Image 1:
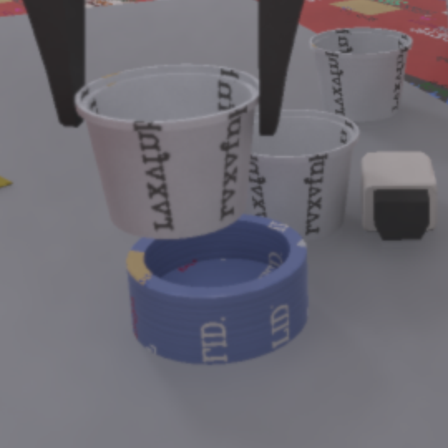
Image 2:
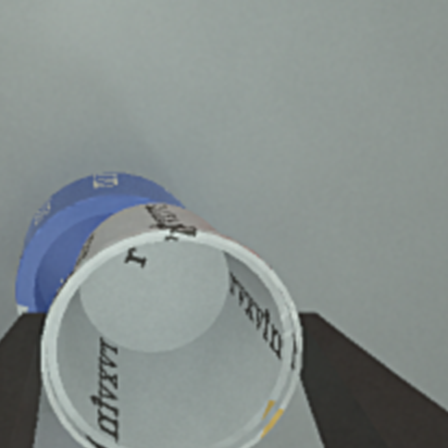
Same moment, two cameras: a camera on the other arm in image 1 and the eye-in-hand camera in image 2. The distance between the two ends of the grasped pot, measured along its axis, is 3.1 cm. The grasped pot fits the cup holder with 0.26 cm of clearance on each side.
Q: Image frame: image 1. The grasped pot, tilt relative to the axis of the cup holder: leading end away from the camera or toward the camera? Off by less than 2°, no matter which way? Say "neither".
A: neither
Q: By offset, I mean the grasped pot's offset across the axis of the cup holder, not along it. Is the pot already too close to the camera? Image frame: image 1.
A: Yes
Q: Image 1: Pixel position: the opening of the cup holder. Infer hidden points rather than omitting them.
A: (217, 251)
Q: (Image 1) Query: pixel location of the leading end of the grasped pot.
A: (178, 208)
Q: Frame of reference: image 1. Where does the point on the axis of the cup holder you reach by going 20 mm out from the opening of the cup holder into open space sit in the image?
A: (213, 182)
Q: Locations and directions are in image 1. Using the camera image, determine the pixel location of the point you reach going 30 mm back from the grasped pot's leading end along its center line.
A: (170, 95)
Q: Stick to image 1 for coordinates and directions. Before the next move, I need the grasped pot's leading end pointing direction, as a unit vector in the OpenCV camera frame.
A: [0.01, 0.94, 0.35]
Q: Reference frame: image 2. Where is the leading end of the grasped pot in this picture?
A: (153, 280)
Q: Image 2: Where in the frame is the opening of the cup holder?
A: (115, 291)
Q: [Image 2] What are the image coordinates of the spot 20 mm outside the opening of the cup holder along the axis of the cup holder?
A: (120, 332)
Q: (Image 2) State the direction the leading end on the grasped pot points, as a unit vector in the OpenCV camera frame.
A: [-0.05, -0.15, 0.99]
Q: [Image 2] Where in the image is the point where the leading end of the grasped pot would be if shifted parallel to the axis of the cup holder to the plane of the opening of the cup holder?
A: (146, 249)
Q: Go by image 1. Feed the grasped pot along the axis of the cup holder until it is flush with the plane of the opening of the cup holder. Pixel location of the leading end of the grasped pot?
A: (183, 269)
